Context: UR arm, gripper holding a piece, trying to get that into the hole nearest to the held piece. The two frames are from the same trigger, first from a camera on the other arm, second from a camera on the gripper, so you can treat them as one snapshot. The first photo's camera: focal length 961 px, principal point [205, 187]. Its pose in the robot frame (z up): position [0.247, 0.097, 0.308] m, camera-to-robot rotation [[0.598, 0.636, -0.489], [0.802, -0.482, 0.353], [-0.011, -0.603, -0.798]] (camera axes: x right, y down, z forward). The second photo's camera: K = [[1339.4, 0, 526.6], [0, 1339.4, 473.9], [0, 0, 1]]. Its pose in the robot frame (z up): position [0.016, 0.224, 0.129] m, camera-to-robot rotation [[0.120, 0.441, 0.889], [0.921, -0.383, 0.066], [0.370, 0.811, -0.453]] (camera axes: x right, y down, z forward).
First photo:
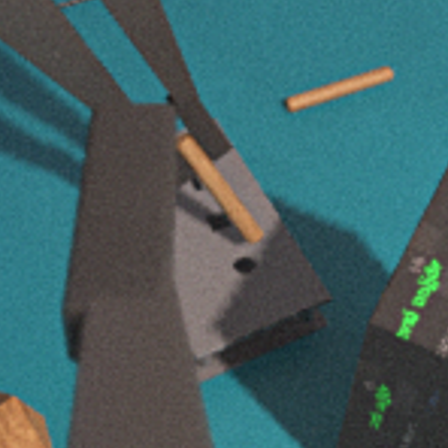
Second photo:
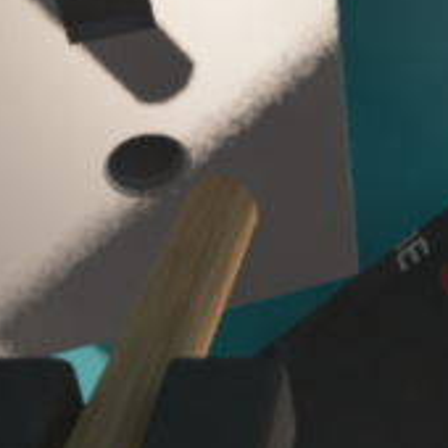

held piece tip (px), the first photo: [255, 237]
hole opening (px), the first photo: [244, 263]
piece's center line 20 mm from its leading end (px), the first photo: [226, 198]
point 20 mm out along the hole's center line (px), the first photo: [245, 229]
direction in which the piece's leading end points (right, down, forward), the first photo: [0.51, 0.67, 0.54]
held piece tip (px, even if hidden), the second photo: [223, 205]
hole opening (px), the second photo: [147, 166]
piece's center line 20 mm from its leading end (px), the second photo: [178, 310]
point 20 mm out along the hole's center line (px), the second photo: [202, 324]
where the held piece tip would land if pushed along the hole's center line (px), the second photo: [198, 136]
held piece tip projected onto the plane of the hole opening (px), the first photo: [255, 252]
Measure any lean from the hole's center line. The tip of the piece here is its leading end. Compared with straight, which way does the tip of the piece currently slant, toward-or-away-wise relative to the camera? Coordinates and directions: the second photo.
Away from the camera
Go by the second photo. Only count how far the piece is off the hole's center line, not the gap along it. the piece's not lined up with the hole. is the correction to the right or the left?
to the left
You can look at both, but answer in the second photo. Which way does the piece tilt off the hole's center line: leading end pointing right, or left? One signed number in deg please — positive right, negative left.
19
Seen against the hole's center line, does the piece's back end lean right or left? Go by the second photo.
left
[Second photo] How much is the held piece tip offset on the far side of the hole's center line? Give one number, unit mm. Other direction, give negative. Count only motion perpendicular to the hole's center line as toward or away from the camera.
-1.8
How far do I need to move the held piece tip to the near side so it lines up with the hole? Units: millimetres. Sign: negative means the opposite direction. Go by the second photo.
-1.8
